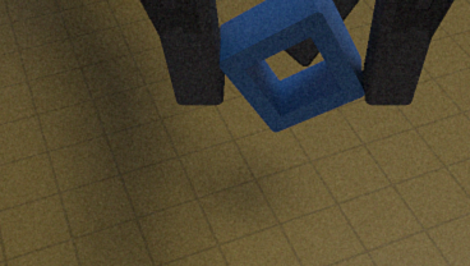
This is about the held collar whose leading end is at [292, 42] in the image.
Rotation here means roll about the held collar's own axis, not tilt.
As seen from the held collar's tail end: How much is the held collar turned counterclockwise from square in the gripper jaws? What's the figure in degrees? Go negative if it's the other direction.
+29
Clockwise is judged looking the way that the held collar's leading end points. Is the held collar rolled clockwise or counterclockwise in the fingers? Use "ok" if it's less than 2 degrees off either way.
Counterclockwise
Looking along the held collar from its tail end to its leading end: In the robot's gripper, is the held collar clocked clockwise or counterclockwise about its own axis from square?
Counterclockwise
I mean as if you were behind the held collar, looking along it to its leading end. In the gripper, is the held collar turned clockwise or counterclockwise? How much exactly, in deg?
Counterclockwise, 29 degrees
